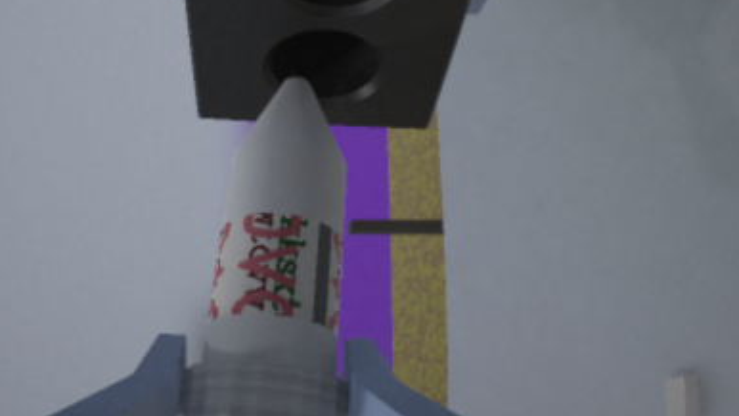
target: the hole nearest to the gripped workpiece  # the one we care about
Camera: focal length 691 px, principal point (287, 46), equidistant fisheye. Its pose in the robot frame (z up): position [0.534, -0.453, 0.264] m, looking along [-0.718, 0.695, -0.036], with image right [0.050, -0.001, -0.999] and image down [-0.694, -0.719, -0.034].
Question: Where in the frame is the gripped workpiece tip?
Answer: (297, 85)
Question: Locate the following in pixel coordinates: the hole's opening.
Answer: (324, 71)
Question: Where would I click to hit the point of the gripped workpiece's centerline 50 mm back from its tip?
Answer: (279, 259)
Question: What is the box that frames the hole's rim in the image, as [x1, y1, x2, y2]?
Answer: [270, 34, 378, 103]
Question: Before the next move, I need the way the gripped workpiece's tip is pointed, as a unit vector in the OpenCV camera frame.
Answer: [0.09, -0.75, 0.66]
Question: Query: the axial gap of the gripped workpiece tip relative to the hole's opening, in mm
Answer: 5 mm
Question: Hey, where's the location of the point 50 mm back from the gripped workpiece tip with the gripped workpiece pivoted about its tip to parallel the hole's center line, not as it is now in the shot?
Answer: (290, 261)
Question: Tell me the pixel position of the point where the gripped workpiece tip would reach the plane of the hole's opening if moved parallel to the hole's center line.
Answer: (297, 69)
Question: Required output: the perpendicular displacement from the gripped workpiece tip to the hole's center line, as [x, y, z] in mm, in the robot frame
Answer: [0.1, -0.3, -7.2]
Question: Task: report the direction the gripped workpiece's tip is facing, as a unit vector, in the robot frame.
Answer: [0.05, 1.00, -0.08]
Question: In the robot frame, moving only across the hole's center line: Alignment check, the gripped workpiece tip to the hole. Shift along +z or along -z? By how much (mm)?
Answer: -z, 7 mm
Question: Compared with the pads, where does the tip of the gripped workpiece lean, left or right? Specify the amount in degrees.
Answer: right, 4 degrees
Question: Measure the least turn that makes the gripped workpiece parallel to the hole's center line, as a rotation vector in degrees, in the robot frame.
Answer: [3, 0, -1]
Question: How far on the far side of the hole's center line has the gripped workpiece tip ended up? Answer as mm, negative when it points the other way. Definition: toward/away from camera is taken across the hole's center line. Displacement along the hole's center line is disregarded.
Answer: 0
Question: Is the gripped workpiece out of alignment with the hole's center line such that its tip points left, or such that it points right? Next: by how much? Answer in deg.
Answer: right, 3 degrees
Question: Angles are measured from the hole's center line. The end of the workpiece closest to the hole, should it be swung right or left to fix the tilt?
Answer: It should be swung left.
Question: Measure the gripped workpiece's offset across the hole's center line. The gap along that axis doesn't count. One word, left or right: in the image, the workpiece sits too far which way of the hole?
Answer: left
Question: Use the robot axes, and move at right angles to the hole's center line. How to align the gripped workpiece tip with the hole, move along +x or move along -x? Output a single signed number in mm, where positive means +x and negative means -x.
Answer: 0
